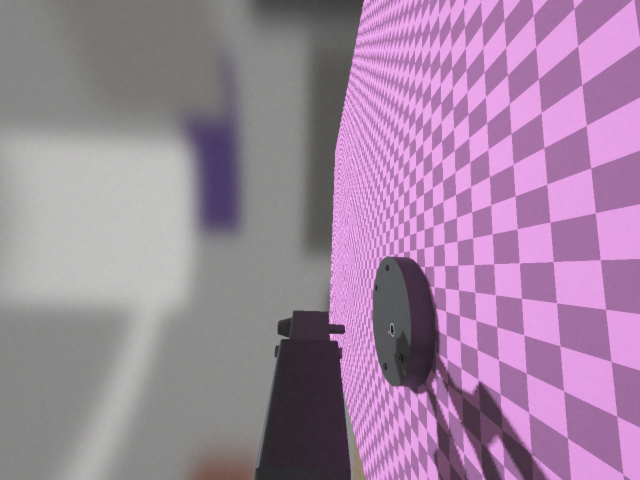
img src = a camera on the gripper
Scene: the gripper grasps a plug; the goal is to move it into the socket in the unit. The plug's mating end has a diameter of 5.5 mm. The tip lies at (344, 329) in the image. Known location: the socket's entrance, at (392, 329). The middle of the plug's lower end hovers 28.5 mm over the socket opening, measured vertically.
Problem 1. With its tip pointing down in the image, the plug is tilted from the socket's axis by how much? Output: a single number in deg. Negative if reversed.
0

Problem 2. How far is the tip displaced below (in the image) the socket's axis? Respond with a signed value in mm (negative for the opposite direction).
0.7
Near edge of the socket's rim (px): (393, 329)
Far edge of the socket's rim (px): (390, 329)
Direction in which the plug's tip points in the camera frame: [1.00, 0.04, 0.02]
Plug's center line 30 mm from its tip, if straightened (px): (294, 327)
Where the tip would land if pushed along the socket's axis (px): (392, 331)
